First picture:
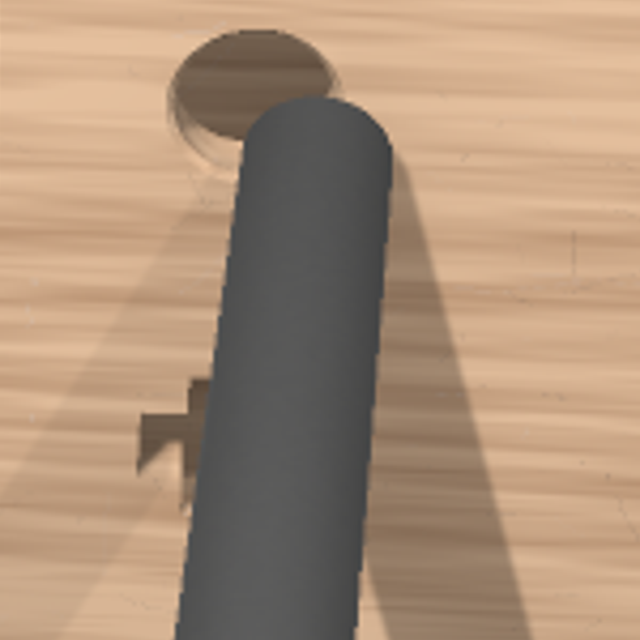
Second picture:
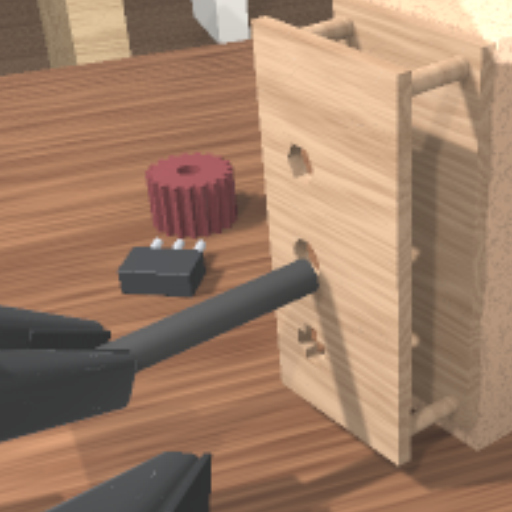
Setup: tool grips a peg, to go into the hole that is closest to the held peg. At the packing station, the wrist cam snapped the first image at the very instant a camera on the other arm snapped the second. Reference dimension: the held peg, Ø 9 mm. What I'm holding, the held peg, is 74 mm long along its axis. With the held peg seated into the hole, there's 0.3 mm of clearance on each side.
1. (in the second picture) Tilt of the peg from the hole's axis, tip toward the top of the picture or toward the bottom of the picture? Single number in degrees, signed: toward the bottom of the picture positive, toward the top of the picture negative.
-1.0
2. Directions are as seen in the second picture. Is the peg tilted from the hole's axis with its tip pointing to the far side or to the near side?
near side
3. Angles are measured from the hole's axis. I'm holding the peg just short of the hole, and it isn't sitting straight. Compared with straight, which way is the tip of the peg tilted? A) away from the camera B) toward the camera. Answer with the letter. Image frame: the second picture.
B
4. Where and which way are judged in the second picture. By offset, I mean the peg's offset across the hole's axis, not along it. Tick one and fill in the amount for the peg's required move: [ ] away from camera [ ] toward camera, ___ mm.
Away from camera, 2.0 mm
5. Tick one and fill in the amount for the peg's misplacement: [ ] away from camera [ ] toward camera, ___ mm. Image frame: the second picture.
Toward camera, 2.0 mm
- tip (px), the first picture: x=317, y=159
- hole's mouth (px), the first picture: x=254, y=108
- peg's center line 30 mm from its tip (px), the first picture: x=279, y=504
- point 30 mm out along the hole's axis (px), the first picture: x=268, y=410
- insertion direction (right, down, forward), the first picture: [0.03, -0.65, 0.76]
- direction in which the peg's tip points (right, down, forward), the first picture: [0.13, -0.70, 0.70]
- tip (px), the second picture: x=308, y=275
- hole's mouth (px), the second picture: x=306, y=259
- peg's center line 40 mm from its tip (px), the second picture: x=165, y=338
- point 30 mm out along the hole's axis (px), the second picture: x=205, y=301
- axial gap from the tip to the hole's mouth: 2.2 mm
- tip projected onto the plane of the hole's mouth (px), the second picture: x=315, y=272
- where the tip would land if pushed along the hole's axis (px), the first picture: x=315, y=139
